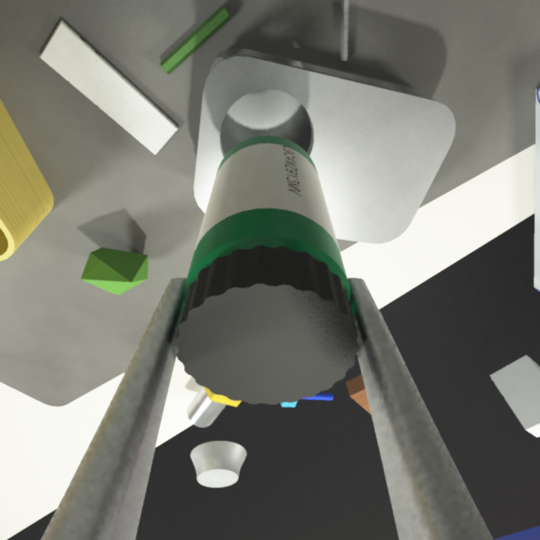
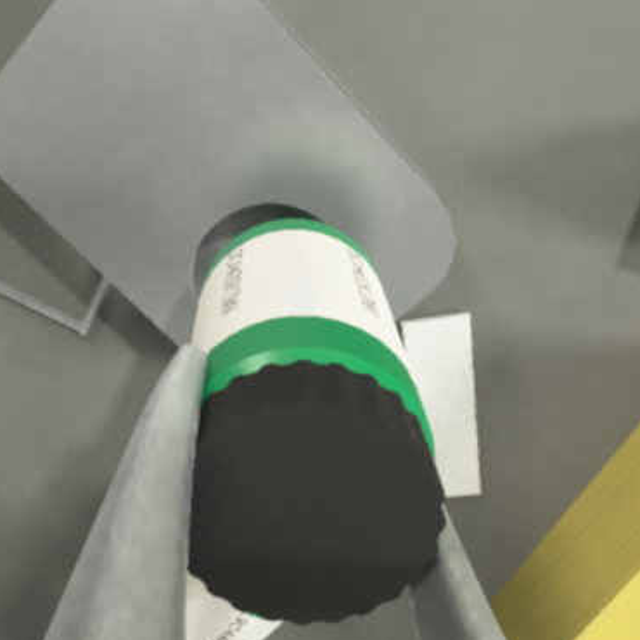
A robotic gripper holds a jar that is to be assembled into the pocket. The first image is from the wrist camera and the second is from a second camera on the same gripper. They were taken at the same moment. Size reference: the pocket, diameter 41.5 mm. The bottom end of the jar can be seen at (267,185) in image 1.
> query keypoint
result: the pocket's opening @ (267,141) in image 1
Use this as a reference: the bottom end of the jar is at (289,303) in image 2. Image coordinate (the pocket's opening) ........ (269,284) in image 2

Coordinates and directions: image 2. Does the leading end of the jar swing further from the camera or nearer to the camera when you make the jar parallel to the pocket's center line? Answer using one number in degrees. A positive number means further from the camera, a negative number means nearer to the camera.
1

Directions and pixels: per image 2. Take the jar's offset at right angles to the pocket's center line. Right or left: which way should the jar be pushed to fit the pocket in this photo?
It should be pushed to the left.

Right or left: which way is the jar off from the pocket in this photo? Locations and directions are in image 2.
It's off to the right.

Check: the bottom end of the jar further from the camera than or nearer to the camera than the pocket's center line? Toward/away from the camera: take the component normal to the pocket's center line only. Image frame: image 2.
nearer

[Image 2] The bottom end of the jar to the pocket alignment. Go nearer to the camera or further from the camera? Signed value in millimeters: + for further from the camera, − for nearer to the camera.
5.9
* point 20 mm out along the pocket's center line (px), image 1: (270,157)
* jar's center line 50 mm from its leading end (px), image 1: (267,263)
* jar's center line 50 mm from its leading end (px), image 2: (296,411)
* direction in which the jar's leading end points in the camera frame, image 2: [0.10, -0.48, 0.87]
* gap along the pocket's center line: 29.9 mm
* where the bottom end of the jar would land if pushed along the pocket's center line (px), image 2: (292,264)
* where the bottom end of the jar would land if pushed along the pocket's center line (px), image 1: (262,158)

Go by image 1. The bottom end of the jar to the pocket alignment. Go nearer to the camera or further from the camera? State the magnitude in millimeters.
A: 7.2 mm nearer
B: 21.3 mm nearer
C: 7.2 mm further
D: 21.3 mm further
A

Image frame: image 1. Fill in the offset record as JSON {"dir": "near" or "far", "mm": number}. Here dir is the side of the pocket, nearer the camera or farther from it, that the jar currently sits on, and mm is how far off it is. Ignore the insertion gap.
{"dir": "far", "mm": 7.2}

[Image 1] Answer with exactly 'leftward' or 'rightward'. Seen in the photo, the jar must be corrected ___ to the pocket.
rightward
